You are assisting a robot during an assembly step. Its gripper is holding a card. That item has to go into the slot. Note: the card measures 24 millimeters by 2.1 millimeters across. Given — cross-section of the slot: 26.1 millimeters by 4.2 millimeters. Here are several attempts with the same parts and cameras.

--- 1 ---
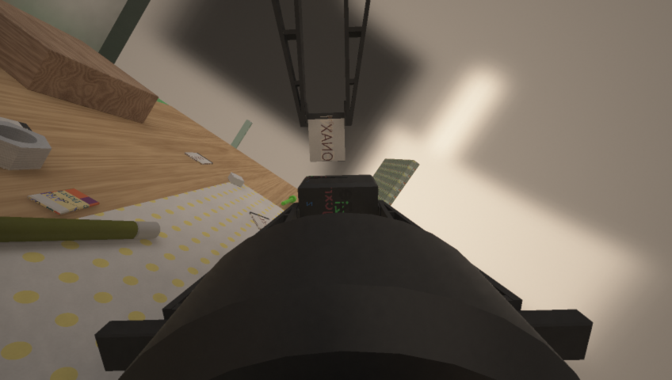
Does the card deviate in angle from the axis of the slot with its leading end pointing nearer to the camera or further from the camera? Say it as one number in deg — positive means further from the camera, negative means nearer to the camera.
0

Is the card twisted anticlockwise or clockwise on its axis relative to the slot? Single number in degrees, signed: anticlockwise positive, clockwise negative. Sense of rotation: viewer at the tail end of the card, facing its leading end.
0

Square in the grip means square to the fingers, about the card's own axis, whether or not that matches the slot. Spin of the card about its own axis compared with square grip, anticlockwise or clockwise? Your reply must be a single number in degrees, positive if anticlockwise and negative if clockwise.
0

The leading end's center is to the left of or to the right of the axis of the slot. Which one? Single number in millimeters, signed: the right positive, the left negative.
0
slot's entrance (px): [328, 177]
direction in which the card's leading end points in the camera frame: [0.03, 0.97, 0.24]

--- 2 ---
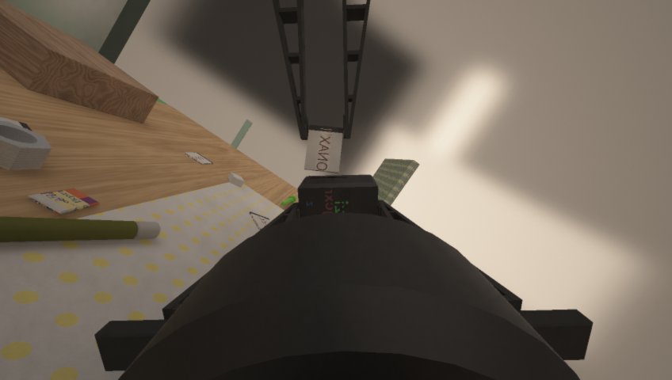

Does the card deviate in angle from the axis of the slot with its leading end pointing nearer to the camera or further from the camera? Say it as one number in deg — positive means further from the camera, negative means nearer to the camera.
-20

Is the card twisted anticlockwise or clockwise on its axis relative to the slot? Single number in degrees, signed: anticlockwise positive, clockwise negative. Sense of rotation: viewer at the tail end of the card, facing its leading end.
0

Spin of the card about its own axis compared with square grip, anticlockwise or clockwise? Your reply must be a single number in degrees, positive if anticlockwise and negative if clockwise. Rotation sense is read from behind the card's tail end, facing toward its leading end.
1

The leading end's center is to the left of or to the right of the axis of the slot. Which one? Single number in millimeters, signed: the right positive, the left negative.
-5
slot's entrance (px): [328, 177]
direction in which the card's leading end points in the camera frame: [-0.11, 0.99, -0.11]

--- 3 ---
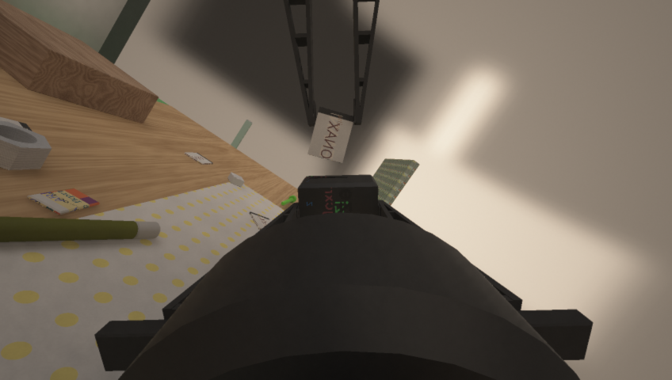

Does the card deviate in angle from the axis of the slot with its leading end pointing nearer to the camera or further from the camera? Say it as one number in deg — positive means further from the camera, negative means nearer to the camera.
-9

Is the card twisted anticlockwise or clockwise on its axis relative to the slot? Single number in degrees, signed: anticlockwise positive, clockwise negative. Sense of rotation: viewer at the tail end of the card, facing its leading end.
6

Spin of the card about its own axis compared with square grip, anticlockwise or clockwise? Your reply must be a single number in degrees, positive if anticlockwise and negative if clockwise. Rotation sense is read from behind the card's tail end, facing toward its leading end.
7

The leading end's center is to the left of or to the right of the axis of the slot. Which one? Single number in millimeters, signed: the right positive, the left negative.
-2
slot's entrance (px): [328, 177]
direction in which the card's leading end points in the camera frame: [-0.25, 0.96, 0.08]

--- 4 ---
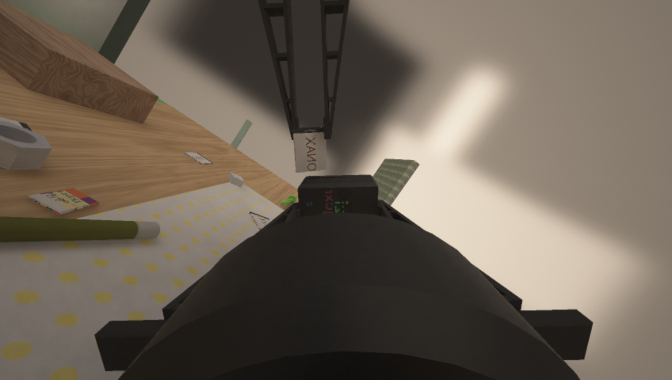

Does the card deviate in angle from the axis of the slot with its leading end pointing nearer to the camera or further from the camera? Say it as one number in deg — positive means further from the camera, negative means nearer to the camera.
0

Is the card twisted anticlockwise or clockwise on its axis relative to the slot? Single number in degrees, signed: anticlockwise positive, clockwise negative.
25

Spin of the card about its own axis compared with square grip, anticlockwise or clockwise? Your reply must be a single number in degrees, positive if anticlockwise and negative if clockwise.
25

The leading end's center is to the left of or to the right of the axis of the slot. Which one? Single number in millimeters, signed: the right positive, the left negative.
-12
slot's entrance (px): [328, 177]
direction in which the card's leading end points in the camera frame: [0.03, 0.97, 0.24]

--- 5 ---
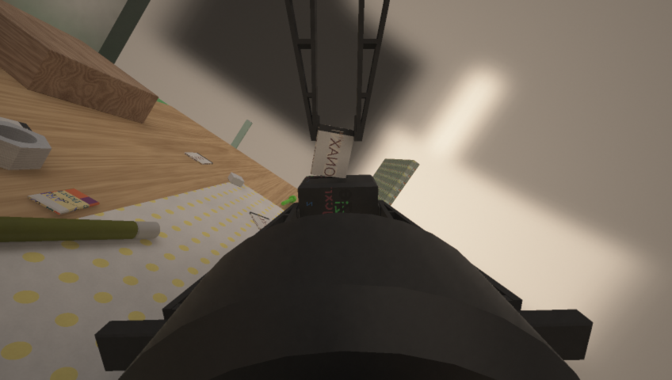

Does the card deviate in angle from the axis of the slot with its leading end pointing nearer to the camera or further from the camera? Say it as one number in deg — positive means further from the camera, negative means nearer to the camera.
1

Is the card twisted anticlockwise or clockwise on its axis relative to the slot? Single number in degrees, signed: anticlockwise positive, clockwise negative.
21

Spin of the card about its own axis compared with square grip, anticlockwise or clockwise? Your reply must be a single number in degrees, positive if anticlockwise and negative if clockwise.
21

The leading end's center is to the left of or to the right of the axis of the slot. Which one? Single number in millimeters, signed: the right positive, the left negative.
0
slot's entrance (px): [328, 177]
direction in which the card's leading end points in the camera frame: [-0.19, 0.95, 0.25]
